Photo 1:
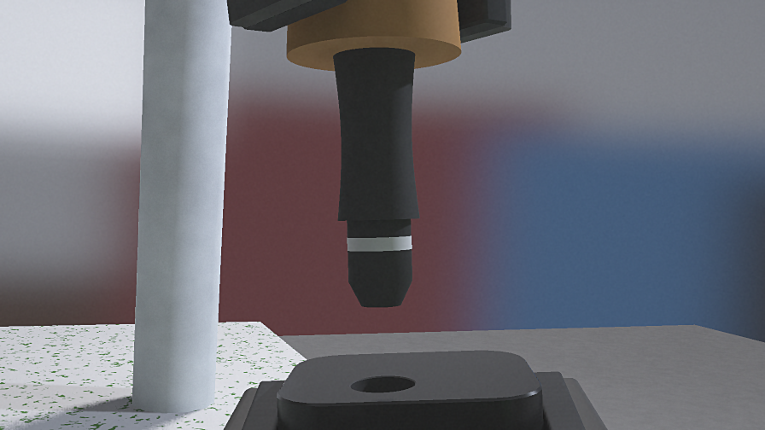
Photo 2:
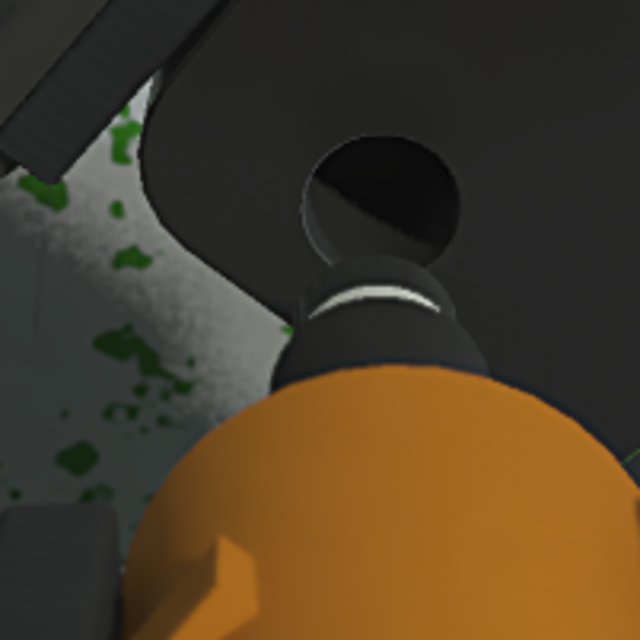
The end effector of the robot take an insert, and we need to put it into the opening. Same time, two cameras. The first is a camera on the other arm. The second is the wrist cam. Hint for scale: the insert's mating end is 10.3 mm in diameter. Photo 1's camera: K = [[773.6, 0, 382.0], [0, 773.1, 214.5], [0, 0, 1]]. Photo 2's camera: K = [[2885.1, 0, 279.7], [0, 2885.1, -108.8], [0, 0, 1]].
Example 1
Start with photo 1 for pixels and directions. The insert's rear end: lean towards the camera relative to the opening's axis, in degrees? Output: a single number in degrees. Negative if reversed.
-2
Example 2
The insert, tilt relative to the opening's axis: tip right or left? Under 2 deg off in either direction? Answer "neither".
neither
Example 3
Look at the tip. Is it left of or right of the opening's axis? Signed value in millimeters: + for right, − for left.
0.3
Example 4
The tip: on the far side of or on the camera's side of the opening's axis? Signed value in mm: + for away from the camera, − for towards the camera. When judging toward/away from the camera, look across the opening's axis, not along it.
-1.4
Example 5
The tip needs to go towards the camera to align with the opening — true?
no
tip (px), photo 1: (381, 305)
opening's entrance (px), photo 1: (382, 383)
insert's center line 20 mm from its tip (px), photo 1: (377, 180)
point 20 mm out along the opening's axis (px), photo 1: (377, 261)
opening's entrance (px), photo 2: (382, 208)
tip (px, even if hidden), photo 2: (373, 306)
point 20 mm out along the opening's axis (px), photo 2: (383, 333)
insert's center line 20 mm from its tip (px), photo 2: (383, 447)
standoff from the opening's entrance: 13.1 mm
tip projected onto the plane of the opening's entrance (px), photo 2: (372, 227)
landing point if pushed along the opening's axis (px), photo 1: (384, 386)
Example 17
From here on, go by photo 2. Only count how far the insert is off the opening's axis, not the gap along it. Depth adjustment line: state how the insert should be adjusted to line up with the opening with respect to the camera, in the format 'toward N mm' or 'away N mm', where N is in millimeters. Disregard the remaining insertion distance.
toward 1.3 mm
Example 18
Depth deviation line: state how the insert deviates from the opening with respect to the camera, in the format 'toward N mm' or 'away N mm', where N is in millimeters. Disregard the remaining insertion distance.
away 1.3 mm
